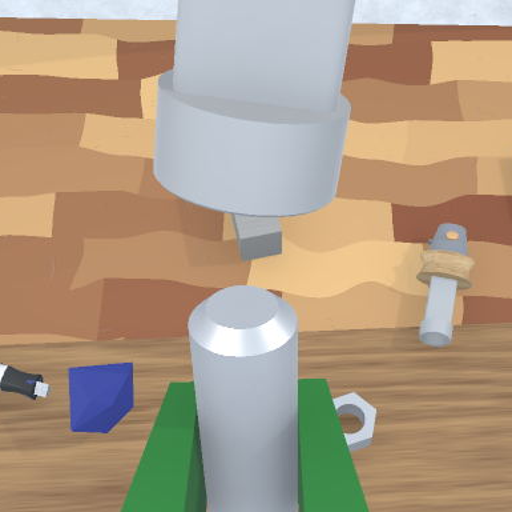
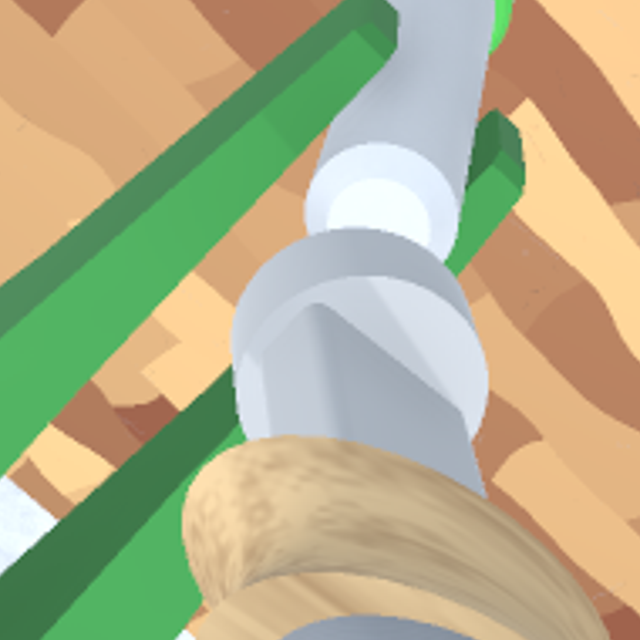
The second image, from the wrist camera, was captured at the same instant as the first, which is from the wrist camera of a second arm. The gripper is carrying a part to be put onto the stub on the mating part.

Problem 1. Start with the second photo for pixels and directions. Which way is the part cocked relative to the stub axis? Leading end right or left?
Left
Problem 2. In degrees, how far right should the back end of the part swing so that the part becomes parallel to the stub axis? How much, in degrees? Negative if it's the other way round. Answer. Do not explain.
-11
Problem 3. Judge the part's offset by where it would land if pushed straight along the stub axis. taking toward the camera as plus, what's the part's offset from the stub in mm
-1.9 mm
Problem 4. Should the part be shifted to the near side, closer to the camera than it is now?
Yes
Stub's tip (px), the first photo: [242, 306]
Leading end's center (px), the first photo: [245, 180]
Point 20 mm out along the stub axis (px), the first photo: [232, 129]
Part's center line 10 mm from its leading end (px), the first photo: [257, 71]
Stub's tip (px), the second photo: [378, 227]
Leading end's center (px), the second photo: [352, 338]
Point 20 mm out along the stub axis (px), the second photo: [349, 342]
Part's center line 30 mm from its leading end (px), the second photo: [398, 561]
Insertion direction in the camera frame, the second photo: [0.06, -0.55, 0.83]
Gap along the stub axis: 15.7 mm
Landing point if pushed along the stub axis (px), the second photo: [374, 250]
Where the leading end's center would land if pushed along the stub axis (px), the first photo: [251, 315]
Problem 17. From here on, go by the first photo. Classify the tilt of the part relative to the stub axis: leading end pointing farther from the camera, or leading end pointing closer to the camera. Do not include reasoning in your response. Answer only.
Closer
